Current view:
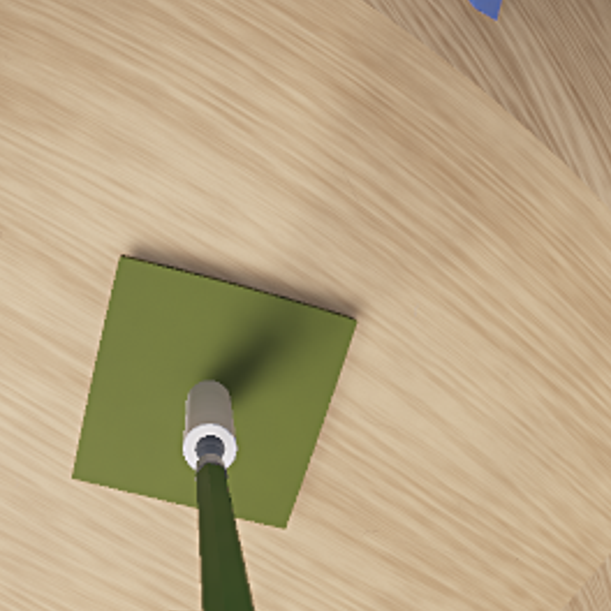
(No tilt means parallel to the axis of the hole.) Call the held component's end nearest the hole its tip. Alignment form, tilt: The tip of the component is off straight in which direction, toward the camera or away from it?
The tip is off straight by 9° away from the camera.
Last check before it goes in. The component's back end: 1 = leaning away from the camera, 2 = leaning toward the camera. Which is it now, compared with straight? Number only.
2
